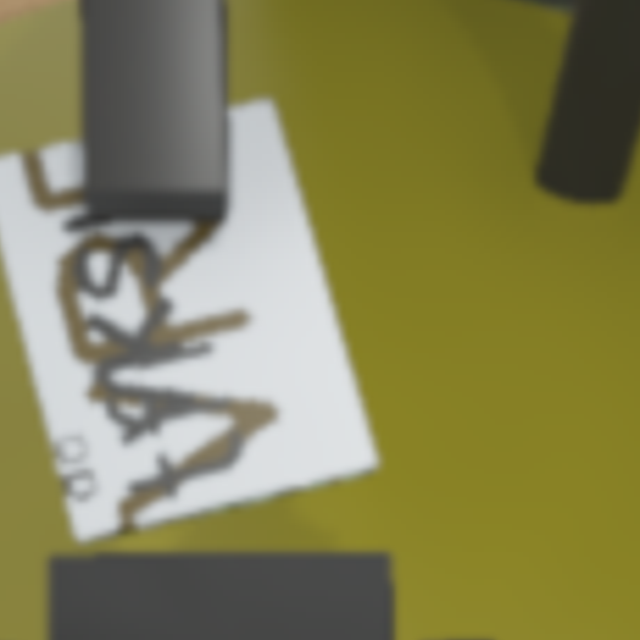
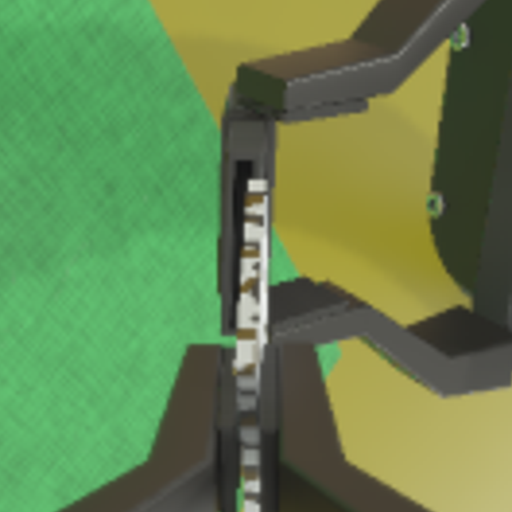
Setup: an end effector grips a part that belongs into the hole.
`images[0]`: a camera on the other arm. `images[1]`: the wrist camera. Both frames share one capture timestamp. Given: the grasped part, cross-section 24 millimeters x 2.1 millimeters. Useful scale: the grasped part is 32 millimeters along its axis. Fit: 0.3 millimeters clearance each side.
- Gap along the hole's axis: 3.6 mm
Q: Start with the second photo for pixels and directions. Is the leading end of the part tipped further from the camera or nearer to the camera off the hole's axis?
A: Nearer
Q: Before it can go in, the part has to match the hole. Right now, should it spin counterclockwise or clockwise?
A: clockwise
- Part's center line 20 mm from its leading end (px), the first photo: [164, 272]
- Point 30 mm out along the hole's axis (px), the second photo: [226, 362]
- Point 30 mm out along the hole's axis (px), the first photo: [221, 204]
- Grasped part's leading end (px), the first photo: [228, 506]
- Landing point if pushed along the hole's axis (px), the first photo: [228, 551]
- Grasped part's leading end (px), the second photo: [259, 256]
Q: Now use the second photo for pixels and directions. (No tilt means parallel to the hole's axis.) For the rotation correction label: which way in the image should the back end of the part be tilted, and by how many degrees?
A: Left, 2°
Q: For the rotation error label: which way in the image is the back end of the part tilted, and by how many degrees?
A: Right, 2°
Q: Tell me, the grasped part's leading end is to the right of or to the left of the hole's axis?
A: Right
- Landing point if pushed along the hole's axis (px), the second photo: [259, 245]
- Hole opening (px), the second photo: [241, 249]
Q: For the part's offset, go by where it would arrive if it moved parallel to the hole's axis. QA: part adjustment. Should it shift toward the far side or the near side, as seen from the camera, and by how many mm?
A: Far side, 0.8 mm
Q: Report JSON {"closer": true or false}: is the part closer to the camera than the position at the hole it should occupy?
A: {"closer": true}
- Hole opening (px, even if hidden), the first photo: [221, 557]
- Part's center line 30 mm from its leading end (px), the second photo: [250, 434]
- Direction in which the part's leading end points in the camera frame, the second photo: [0.02, -0.68, 0.74]
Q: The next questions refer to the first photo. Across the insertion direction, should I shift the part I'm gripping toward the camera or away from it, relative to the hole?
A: I should shift it away from the camera.
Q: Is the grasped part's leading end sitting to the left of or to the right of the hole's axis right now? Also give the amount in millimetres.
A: Right, 0.6 mm
